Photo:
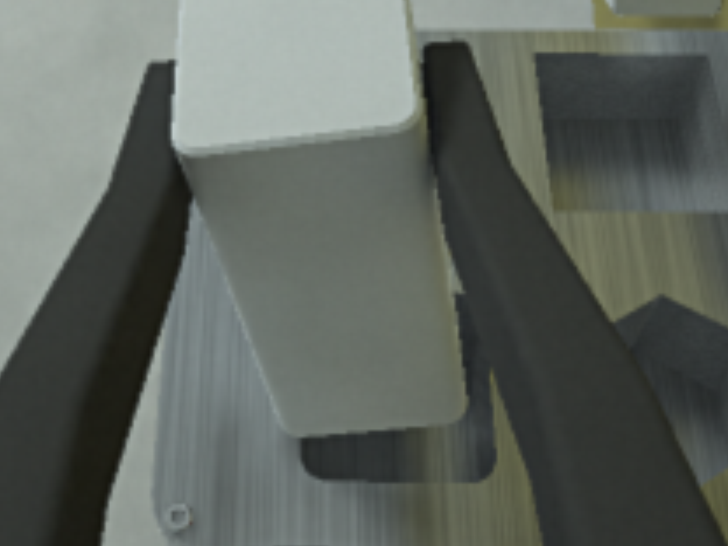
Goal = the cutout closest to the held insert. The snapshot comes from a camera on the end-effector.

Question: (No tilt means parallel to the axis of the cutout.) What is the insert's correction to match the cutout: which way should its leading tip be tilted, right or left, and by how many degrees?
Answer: Left, 10 degrees
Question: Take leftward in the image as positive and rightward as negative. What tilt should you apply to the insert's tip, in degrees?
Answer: 10°
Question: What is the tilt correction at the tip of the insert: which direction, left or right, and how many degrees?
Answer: Left, 10°
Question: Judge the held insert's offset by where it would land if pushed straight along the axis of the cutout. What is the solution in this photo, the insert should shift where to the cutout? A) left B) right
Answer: B
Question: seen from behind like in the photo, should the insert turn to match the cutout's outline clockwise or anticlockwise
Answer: clockwise
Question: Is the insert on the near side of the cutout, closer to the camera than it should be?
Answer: No
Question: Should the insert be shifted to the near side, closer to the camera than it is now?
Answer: Yes
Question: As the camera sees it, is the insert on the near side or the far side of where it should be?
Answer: the far side
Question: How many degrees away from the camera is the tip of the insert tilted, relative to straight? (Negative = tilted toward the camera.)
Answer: -7°
